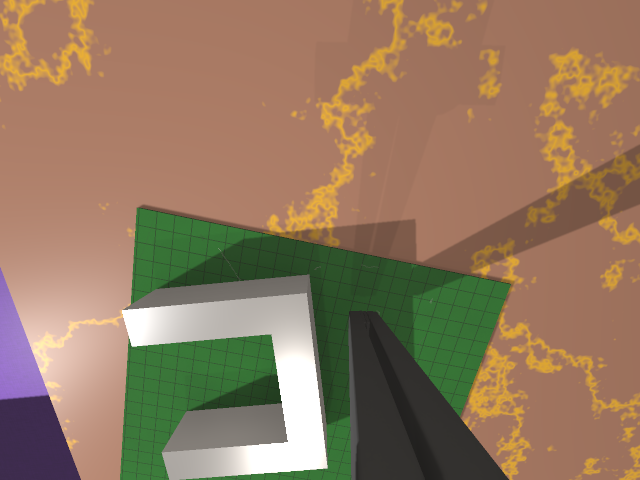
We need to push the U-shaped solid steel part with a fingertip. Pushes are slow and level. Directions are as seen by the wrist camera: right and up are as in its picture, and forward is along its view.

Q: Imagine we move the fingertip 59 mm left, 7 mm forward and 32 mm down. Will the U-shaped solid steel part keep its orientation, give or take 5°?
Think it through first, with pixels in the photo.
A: The push goes from (362, 318) to (272, 363).
In the photo, it goes mostly left.
The center of mass is at (256, 375).
The push's line passes through the center of mass.
Pushing left, through the center of mass, slides it with almost no turn.
Answer: Yes
